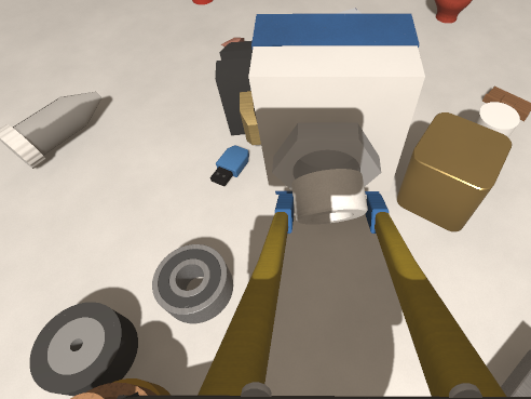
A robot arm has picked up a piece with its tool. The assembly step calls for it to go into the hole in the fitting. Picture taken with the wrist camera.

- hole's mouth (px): [326, 172]
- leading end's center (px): [326, 180]
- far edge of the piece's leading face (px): [325, 190]
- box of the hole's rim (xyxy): [292, 150, 360, 191]
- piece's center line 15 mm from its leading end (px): [330, 210]
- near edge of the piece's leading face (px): [328, 169]
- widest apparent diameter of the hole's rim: 68 px
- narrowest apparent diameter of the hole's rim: 42 px
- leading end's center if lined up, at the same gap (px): [327, 189]
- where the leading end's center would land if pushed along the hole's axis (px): [326, 164]

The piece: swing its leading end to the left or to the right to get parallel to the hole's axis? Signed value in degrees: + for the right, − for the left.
6.3

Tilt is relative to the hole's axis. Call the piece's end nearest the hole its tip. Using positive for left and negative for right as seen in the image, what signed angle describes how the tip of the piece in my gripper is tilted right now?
6.3°

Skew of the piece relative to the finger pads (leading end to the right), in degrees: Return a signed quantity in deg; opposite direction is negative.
-7.2

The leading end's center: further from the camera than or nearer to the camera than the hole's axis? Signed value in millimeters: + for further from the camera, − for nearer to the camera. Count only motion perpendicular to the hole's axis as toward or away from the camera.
-7

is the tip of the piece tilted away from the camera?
no

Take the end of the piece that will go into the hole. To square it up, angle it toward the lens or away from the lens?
Away from the lens
